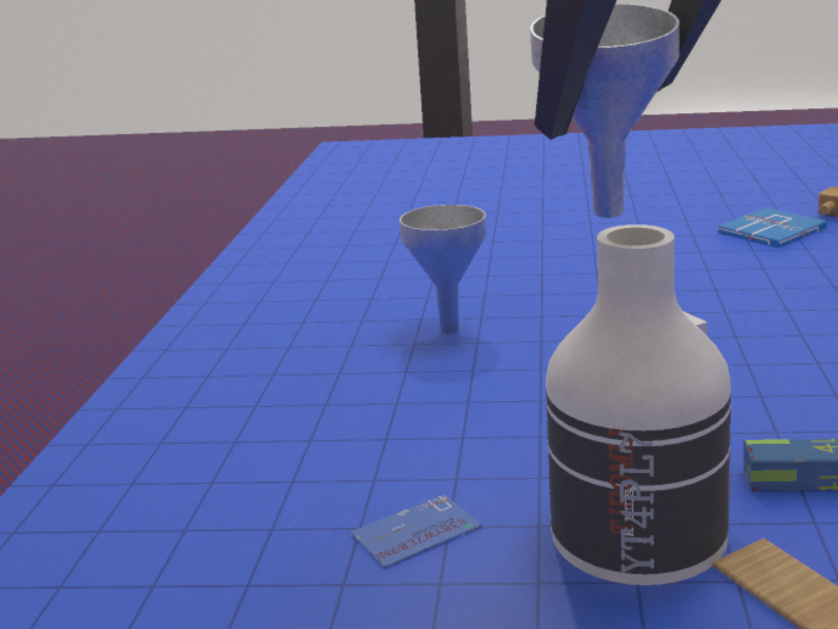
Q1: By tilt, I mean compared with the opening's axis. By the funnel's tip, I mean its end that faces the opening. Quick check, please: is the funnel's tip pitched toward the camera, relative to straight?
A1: No
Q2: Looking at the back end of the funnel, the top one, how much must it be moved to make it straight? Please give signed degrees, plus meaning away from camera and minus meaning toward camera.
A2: +10°
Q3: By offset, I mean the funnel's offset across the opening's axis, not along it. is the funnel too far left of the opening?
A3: yes
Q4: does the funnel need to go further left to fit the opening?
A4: no
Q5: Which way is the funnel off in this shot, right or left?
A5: It's off to the left.
